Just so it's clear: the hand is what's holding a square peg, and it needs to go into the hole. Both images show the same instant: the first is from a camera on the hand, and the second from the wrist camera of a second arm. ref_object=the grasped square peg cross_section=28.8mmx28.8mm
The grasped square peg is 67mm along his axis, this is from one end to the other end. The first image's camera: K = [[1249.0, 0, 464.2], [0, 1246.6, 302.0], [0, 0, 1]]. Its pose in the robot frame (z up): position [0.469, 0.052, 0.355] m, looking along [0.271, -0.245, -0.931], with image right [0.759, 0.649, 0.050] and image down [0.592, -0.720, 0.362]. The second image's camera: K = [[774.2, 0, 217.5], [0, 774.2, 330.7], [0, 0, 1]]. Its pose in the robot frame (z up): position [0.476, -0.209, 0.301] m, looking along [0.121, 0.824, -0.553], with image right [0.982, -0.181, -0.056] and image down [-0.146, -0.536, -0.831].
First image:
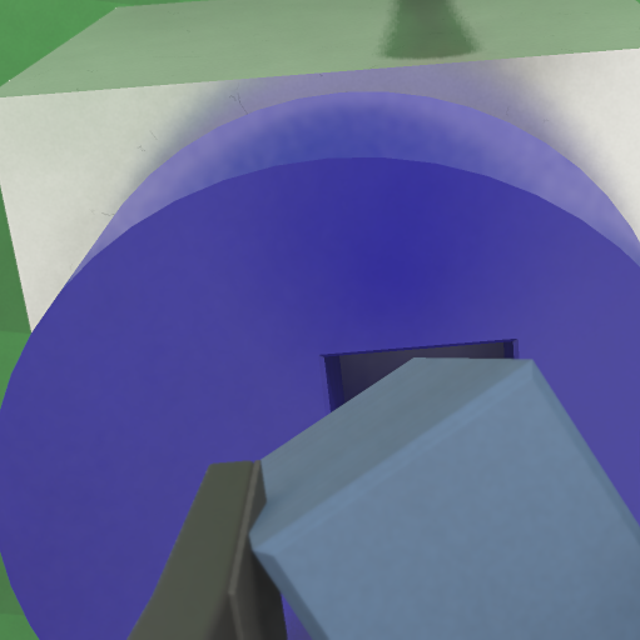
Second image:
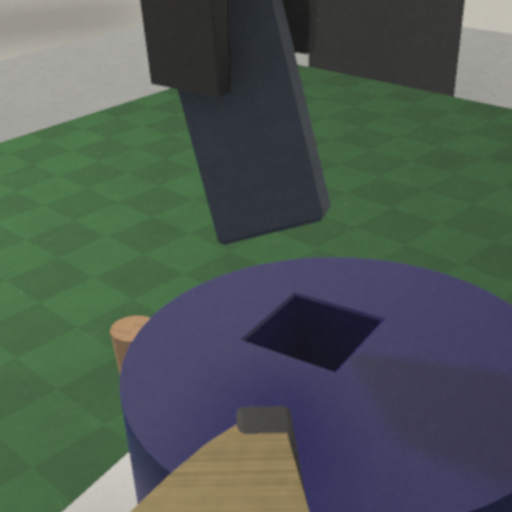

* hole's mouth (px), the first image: [426, 435]
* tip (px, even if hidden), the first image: [382, 502]
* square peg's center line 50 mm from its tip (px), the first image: [451, 560]
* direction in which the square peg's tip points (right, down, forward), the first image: [-0.20, 0.04, 0.98]
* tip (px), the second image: [278, 227]
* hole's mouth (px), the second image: [313, 329]
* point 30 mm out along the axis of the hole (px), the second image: [314, 240]
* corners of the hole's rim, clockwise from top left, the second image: [243, 339], [295, 293], [382, 319], [334, 370]
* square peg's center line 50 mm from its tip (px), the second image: [232, 46]
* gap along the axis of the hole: 34.9 mm
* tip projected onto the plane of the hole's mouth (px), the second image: [279, 330]
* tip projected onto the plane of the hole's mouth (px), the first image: [385, 393]

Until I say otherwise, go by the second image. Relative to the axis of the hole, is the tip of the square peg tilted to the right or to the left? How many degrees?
right, 14°

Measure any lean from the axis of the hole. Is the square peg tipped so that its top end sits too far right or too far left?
left

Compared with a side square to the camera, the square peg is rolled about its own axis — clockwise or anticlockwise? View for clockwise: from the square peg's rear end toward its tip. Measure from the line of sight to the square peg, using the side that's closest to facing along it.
clockwise

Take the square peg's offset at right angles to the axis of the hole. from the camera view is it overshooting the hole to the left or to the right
to the left

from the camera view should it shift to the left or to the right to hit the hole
to the right

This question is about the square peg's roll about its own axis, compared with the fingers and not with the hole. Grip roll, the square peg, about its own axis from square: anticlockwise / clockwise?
anticlockwise

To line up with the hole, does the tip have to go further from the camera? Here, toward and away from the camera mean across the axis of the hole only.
yes

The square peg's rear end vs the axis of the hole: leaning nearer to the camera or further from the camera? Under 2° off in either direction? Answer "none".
further

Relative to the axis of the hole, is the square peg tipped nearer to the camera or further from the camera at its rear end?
further

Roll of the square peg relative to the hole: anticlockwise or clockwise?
anticlockwise
